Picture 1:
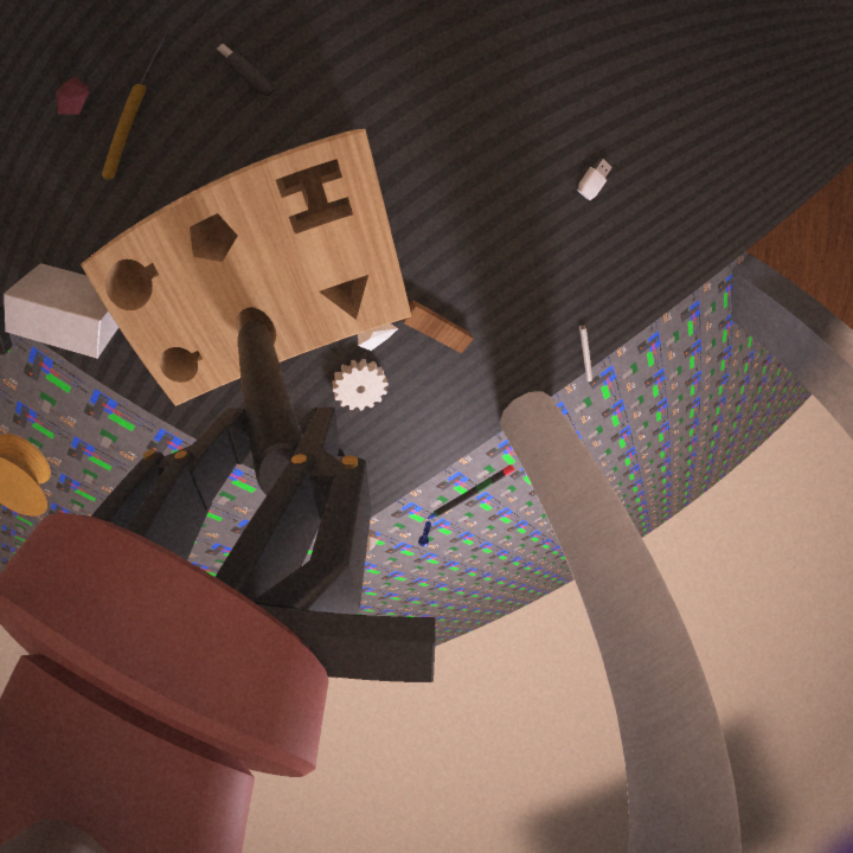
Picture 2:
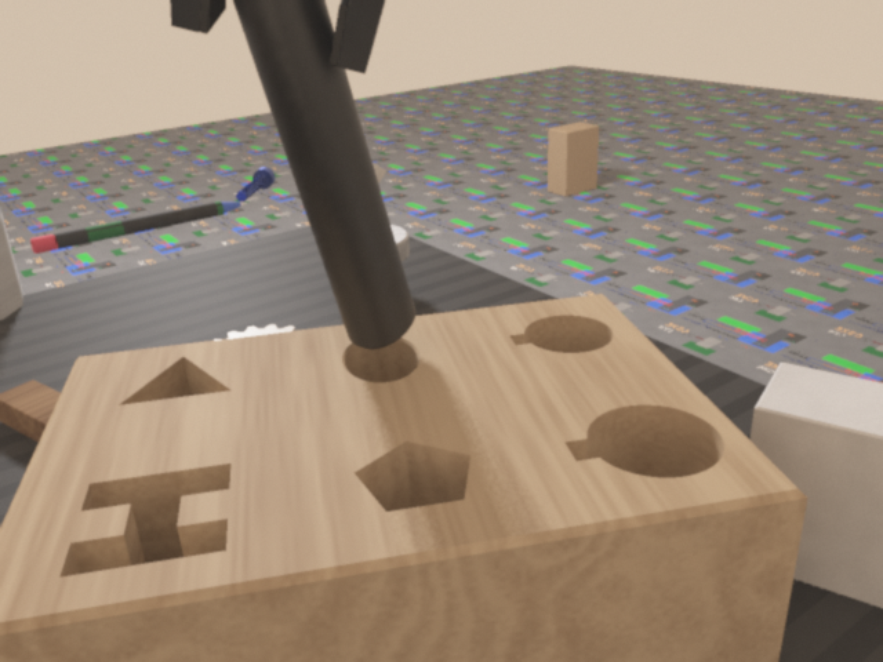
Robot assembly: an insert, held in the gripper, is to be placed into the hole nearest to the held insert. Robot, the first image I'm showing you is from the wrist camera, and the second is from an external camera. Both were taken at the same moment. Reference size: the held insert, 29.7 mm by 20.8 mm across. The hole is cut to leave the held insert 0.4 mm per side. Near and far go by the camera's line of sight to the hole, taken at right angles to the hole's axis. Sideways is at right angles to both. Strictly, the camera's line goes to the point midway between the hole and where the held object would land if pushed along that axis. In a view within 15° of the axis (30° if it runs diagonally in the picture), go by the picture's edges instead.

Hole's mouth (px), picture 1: [256, 330]
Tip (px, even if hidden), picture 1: [255, 343]
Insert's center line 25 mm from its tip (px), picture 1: [259, 363]
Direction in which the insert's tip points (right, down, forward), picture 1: [-0.45, -0.59, 0.67]
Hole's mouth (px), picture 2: [380, 357]
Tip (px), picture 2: [382, 324]
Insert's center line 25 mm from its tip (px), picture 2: [358, 249]
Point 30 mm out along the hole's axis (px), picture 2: [373, 261]
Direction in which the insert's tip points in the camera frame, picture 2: [0.23, 0.85, 0.48]
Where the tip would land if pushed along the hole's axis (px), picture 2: [384, 350]
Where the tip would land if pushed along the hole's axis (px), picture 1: [256, 336]
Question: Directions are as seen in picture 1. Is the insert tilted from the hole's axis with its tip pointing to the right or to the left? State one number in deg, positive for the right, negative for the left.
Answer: -9
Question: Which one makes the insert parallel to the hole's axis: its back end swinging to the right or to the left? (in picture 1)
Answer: Left
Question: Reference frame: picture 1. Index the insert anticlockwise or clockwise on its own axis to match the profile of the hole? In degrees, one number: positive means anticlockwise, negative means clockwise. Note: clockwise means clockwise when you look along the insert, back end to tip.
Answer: 13
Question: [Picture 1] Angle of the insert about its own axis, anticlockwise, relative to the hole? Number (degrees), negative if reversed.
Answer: -13
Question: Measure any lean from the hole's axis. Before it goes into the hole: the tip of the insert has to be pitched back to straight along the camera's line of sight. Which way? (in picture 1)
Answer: Toward the lens
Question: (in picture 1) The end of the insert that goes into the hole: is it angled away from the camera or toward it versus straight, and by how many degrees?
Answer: Away from the camera, 8°
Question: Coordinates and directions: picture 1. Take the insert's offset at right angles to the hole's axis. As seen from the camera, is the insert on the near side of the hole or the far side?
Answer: far
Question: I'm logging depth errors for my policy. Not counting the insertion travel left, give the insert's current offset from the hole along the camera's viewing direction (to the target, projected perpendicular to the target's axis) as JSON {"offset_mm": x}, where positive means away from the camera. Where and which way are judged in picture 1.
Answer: {"offset_mm": 4.3}
